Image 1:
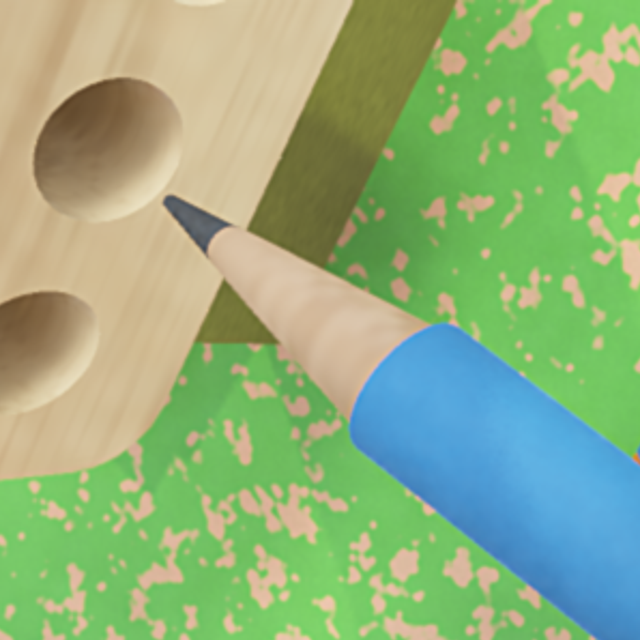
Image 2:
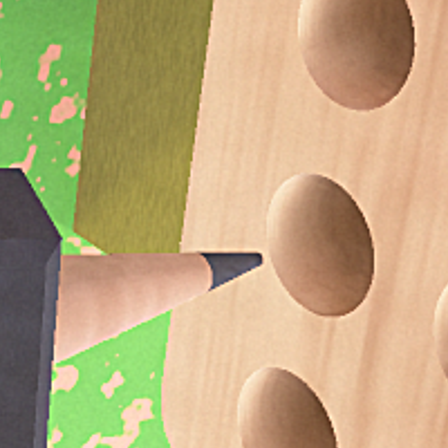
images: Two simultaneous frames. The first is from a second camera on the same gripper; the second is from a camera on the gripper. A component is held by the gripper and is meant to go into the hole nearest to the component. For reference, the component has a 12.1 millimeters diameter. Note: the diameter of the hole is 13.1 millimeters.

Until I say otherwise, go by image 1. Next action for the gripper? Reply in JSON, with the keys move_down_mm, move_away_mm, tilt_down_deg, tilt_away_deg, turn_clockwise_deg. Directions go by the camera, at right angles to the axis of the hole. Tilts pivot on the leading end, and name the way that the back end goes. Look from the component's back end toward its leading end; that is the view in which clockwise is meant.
{"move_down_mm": -0.3, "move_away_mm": 0.2, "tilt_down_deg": 0, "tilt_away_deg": 0, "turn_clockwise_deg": 0}

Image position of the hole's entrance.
(112, 152)

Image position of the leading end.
(169, 200)

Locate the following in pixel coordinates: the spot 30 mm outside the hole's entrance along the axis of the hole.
(380, 360)

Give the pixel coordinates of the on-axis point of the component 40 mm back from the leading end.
(543, 492)

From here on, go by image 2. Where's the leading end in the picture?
(258, 259)

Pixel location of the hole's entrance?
(318, 245)

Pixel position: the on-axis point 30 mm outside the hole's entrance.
(37, 310)

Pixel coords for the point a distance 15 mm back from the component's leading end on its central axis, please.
(118, 291)

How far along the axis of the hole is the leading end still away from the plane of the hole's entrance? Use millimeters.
7.0 mm

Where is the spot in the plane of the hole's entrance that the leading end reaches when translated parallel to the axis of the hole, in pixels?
(320, 244)

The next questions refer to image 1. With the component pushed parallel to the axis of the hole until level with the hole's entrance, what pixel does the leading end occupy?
(108, 153)
